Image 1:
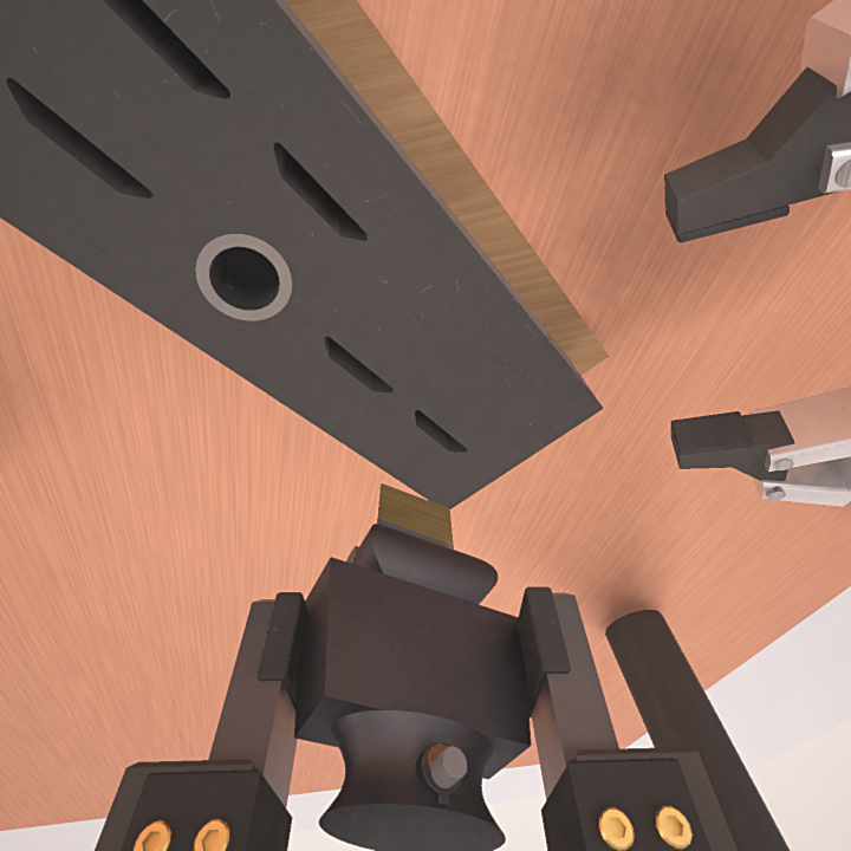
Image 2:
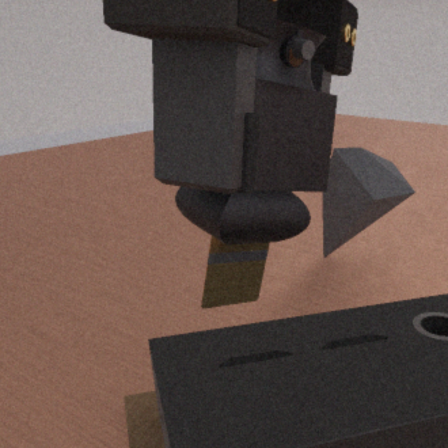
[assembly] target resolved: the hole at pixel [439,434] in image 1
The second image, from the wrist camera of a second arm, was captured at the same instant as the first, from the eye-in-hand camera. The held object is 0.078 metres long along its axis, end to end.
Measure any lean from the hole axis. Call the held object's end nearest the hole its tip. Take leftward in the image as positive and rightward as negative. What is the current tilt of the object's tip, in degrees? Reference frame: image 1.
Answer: -6°

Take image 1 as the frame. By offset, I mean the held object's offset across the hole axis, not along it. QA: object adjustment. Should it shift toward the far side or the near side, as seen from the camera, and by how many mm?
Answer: Near side, 12.1 mm

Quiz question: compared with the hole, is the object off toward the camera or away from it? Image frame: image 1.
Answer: Away from it

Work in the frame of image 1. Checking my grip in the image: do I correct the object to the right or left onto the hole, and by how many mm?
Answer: Right, 11.2 mm

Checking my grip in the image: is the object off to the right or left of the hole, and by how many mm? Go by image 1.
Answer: Left, 11.2 mm

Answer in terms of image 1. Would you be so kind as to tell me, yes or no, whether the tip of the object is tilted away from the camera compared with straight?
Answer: Yes

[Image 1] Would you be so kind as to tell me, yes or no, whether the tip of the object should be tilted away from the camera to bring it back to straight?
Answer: No

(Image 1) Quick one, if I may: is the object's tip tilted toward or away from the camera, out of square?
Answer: Away

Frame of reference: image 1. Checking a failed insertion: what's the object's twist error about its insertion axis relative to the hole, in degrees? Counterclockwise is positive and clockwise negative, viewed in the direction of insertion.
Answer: 22°

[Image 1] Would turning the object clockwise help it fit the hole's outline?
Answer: Yes.
